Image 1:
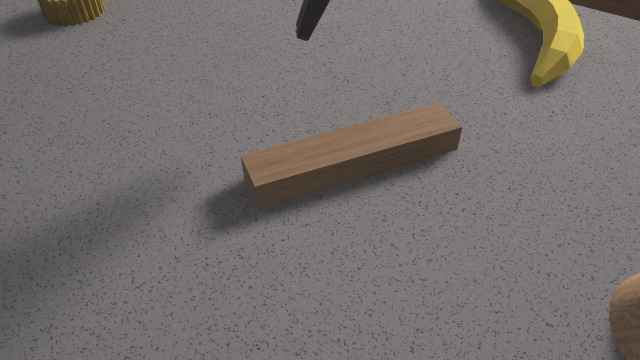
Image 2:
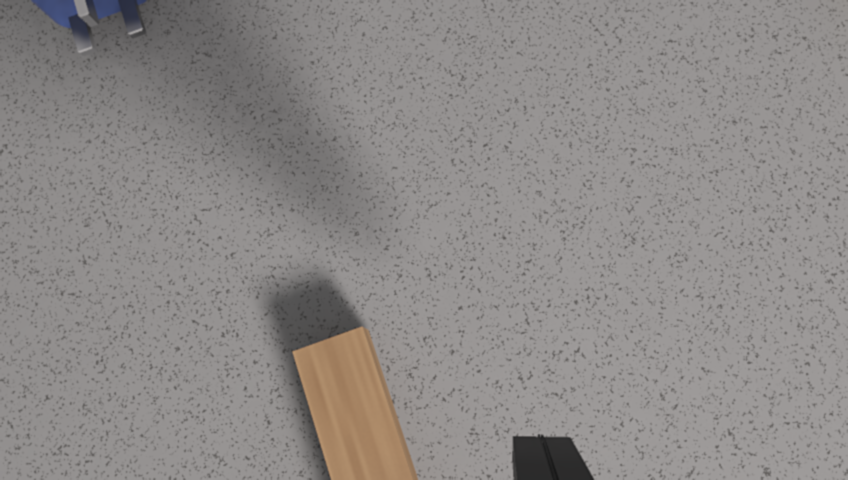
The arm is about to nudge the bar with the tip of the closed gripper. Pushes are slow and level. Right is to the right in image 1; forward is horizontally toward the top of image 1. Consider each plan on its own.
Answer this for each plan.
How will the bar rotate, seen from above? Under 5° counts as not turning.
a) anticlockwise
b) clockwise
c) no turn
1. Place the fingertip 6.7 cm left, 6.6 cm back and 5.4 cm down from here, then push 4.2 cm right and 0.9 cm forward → c
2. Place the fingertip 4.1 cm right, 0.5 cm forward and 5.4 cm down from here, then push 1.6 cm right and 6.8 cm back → b
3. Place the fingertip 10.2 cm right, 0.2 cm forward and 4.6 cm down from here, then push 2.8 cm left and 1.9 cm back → c
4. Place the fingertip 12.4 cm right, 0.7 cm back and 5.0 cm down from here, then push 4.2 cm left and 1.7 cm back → c
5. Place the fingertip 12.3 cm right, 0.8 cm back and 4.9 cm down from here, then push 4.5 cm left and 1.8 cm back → c
